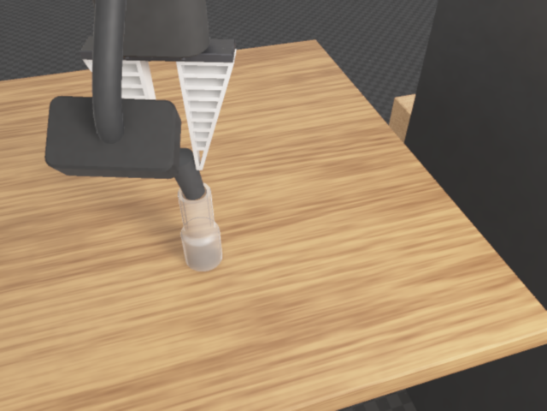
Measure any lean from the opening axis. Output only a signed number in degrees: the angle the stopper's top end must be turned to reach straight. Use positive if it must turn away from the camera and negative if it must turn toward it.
3
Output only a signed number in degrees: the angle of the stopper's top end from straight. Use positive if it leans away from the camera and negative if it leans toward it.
-3
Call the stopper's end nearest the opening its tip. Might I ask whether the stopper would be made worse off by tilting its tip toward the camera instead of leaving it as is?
No
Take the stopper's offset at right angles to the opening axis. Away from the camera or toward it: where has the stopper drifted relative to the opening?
Toward it
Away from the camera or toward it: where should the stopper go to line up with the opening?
Away from it
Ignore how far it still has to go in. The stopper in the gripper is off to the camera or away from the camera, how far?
To the camera, 2.1 mm.
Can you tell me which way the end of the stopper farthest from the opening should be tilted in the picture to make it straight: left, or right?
Right
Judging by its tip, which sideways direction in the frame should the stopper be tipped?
Left
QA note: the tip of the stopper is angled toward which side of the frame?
Right
